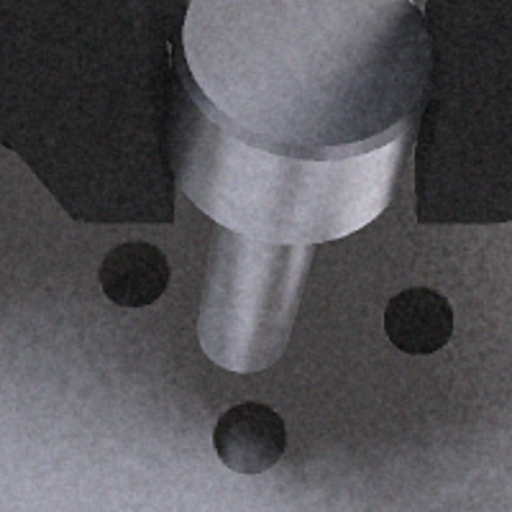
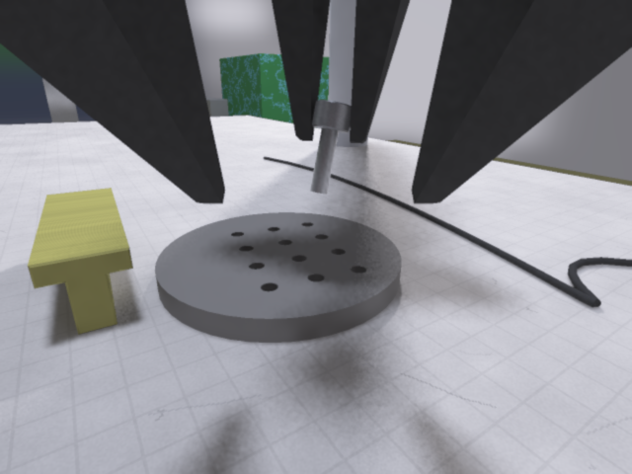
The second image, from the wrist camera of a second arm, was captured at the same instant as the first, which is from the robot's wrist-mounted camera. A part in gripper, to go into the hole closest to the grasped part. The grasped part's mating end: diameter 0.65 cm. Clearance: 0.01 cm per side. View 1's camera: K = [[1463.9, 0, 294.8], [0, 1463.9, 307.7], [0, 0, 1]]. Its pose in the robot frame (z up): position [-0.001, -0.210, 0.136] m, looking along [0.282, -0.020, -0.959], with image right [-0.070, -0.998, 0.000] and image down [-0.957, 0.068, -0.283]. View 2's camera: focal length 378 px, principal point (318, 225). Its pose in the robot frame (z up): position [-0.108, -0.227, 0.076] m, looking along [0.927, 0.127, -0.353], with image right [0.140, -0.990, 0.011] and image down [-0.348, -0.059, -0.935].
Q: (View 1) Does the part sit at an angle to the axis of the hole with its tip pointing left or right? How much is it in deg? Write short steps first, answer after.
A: Tip at (243, 331)
30 mm back along its center line: (302, 69)
If it were straight, that would be at (222, 171)
The difference has a component of 77.9 px right
At about 19.53 px/mm, that's 77.9 / 19.53 = 4.0 mm
Its upper end leans asin(4.0 / 30) = 8° that way, so its tip points left
Final answer: left, 8°
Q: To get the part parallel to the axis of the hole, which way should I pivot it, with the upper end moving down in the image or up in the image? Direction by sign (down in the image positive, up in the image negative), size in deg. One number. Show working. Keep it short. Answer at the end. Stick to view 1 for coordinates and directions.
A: Tip at (243, 331)
30 mm back along its center line: (302, 69)
If it were straight, that would be at (222, 171)
The difference has a component of 109.3 px up in the image
At about 18.03 px/mm, that's 109.3 / 18.03 = 6.1 mm
Its upper end leans asin(6.1 / 30) = 12° that way, so its tip points down in the image
Final answer: 12
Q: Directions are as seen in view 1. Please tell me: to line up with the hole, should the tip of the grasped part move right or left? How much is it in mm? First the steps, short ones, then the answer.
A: Tip at (243, 331), hole at (250, 437)
Gap along the axis ≈ 35.9 mm
Pushed straight in, it lands at (256, 433)
Its miss has a component of 6.3 px right
Scale that way ≈ 10.7 px/mm
Offset = 6.3 / 10.7 = 0.6 mm
Final answer: left, 0.6 mm
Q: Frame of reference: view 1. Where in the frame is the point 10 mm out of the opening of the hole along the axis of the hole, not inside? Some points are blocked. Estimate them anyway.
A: (246, 414)
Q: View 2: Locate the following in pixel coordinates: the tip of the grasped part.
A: (318, 192)
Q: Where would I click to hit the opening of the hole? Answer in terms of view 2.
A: (316, 277)
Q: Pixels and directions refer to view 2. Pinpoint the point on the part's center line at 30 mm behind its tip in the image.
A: (333, 110)
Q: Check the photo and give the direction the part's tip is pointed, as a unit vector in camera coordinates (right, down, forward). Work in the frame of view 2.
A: [-0.18, 0.97, 0.18]
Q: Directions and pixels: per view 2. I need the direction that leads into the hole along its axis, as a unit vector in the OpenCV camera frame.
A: [-0.01, 0.94, 0.35]
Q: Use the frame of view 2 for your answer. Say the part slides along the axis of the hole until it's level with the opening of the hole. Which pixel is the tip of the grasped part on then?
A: (317, 277)
